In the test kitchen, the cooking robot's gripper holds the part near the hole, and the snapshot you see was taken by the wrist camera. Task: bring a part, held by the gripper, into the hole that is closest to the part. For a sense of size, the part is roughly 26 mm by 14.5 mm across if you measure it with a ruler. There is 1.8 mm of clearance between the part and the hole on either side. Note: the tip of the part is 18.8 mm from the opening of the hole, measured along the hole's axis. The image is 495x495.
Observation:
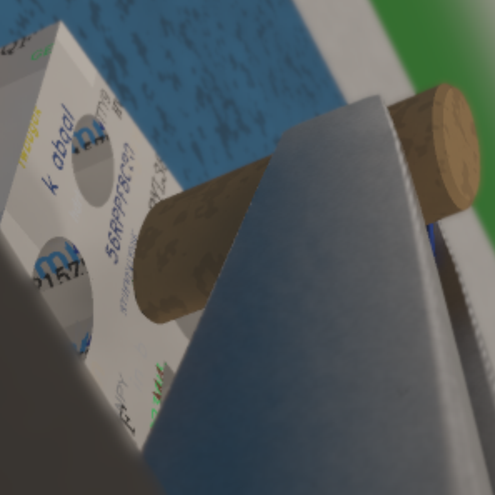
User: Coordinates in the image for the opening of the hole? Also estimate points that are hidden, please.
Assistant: (62, 304)
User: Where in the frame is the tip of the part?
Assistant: (159, 261)
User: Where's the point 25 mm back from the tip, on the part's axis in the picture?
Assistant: (282, 212)
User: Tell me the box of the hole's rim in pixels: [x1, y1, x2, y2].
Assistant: [29, 236, 93, 379]
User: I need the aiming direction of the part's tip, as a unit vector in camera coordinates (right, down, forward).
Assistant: [-0.87, 0.38, 0.31]
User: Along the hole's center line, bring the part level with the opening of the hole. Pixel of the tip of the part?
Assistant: (62, 300)
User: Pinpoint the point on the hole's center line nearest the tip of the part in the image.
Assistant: (160, 264)
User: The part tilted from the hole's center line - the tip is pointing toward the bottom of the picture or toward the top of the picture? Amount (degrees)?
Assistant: 1 degree up
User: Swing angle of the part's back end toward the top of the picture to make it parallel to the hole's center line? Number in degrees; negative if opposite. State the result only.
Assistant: 1
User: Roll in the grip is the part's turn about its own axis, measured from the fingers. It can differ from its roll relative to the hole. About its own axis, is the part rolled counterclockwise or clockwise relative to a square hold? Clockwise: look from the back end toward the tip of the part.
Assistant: counterclockwise
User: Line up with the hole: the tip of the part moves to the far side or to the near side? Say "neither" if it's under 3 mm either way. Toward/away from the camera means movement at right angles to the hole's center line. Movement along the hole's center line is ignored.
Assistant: neither
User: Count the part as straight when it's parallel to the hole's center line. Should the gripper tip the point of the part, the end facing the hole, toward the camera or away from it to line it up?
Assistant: Toward the camera
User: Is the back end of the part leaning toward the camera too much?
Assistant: Yes
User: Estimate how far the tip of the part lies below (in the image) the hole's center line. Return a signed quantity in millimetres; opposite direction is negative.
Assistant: -0.6
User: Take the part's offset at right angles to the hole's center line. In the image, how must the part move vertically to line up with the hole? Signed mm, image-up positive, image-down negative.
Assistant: -0.6 mm
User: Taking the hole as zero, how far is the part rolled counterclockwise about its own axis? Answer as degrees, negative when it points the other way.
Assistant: -1
